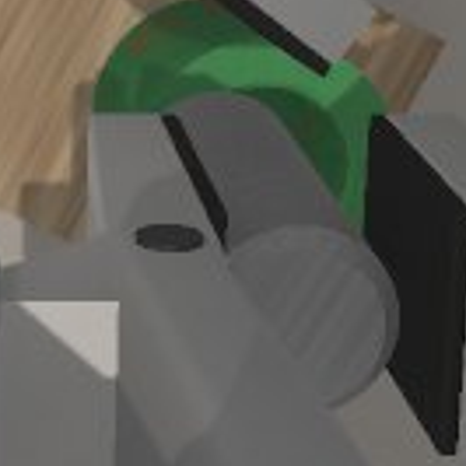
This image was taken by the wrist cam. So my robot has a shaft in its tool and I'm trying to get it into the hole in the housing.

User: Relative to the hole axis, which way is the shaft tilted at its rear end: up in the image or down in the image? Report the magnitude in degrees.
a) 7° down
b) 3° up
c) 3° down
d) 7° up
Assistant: c
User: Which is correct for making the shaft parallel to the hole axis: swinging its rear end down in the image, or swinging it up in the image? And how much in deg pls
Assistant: 3° up
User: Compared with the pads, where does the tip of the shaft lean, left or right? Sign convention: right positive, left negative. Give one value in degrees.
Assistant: 0
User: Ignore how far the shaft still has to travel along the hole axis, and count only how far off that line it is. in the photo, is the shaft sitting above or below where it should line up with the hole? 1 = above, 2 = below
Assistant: 1
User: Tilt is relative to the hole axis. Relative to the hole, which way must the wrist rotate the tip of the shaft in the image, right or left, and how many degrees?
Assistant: Left, 3 degrees
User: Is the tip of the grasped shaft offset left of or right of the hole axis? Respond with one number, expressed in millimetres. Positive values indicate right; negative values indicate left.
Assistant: -6
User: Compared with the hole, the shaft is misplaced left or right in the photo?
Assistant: Left
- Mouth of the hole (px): (266, 170)
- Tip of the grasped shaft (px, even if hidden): (213, 165)
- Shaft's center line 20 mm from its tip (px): (244, 223)
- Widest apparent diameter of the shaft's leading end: 132 px
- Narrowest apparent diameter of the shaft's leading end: 124 px
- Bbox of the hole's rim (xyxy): [183, 88, 349, 252]
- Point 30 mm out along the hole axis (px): (342, 247)
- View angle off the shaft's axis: 18°
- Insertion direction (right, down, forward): [-0.06, -0.19, 0.98]
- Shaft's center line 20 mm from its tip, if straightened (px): (256, 213)
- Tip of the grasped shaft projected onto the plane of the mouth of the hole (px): (209, 161)
